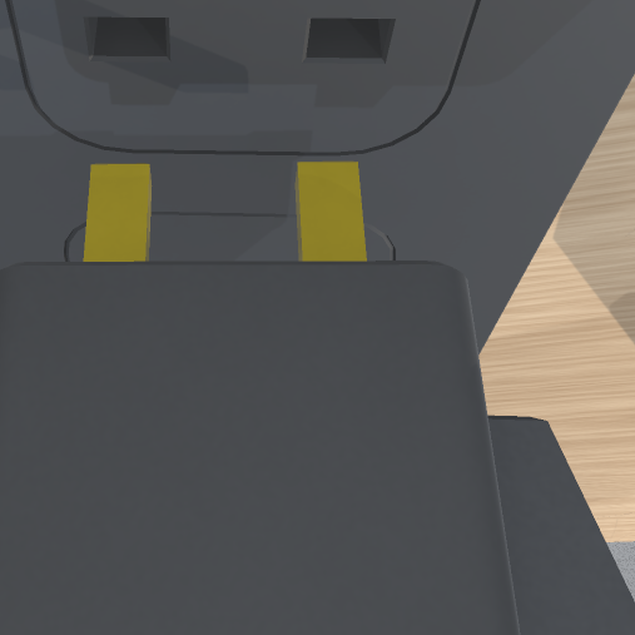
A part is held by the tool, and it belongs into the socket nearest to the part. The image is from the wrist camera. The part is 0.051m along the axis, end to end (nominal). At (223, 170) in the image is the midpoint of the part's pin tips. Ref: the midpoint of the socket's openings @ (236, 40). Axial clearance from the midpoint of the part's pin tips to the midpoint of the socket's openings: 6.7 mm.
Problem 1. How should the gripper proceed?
Shift the part 1.2 mm right and 12.6 mm toward the camera. Then guide it straight in.
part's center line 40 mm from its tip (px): (224, 540)
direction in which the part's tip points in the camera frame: [0.03, -0.87, 0.49]
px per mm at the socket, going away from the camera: 7.3
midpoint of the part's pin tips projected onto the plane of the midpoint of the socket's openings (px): (224, 122)
